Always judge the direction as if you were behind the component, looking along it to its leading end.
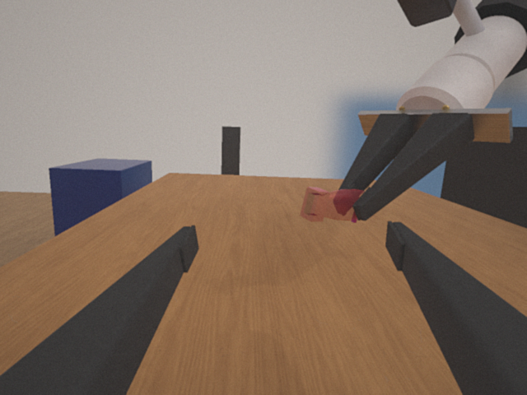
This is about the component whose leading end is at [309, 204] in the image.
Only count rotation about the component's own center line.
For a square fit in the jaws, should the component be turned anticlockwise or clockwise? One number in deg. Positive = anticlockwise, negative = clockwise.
-7
